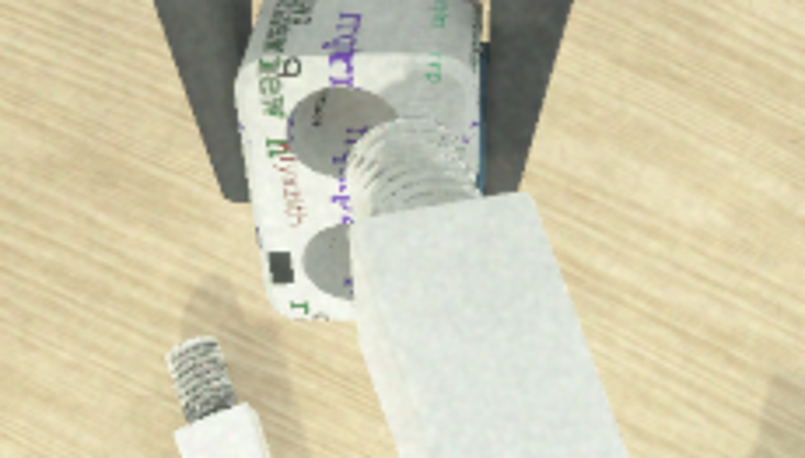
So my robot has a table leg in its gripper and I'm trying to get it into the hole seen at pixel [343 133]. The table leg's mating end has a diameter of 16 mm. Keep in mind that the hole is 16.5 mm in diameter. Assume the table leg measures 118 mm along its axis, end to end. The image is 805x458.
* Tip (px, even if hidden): x=402, y=163
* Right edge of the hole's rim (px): x=402, y=141
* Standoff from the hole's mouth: 9.7 mm
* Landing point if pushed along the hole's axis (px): x=407, y=121
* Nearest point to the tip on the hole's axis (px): x=336, y=176
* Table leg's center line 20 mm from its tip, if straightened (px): x=390, y=263

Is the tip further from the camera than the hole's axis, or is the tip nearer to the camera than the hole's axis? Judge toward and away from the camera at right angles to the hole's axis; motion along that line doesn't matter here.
Nearer

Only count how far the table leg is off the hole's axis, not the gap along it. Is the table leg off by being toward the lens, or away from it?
Toward the lens, 3.6 mm.

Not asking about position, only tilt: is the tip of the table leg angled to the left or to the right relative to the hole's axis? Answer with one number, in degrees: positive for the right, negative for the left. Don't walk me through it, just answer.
-16

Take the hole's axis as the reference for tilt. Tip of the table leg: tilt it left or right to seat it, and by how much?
Right by 16°

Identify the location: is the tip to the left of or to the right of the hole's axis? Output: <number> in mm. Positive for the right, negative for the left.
+8.4

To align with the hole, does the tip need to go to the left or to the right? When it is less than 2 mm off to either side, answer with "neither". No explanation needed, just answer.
Left
